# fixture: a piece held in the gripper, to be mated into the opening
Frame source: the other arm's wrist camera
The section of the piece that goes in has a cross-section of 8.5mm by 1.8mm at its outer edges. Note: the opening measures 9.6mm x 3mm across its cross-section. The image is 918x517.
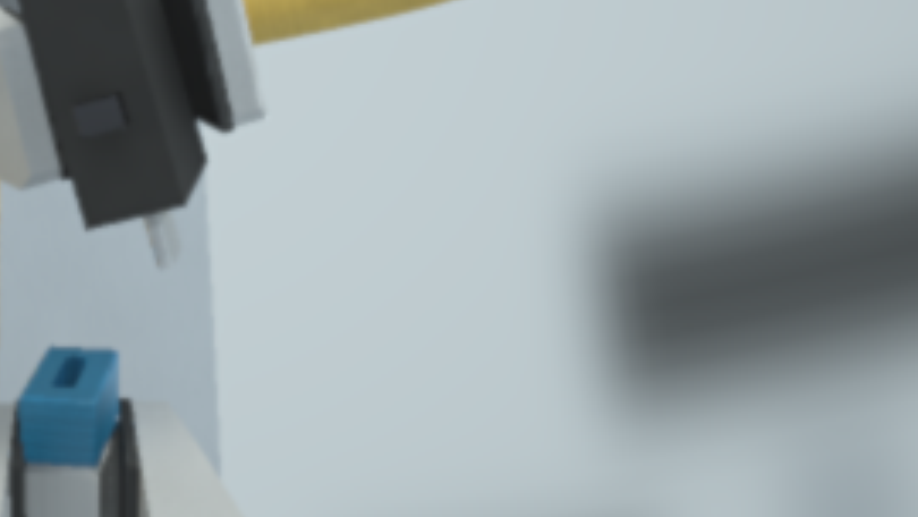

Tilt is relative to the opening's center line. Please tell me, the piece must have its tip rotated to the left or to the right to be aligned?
To the left.
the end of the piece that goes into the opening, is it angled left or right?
right
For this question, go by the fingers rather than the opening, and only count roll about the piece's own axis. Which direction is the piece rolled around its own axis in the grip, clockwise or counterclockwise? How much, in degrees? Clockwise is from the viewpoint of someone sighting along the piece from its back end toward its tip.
Clockwise, 23.3°
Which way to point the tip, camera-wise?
Away from the camera.
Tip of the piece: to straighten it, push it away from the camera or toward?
Away
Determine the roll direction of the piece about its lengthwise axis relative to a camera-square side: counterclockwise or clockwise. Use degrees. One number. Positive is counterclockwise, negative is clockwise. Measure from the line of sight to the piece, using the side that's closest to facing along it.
-12.0
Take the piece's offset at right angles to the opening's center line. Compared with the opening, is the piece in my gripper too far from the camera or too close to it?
It's too close to the camera.
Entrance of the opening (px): (70,371)
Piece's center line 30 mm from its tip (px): (98,11)
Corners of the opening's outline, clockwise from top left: (66,355), (90,357), (74,388), (49,387)
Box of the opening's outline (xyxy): [49, 355, 90, 388]
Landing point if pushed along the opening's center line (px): (171,383)
